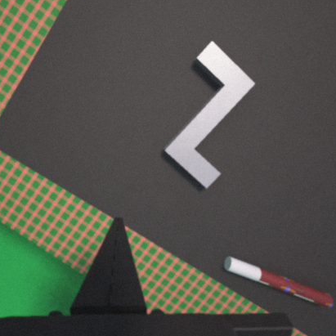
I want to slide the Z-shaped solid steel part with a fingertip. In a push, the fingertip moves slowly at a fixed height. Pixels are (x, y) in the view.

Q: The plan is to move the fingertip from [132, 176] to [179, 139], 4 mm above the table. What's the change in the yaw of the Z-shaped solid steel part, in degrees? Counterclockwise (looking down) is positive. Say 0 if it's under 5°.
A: 0
